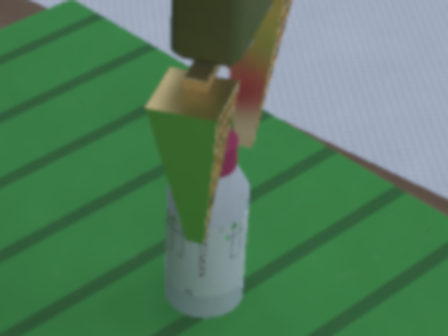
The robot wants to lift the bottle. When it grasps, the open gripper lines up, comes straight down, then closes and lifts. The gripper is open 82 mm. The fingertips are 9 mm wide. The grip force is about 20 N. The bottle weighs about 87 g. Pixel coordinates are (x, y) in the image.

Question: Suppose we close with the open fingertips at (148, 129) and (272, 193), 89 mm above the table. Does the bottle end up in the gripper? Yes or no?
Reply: Yes
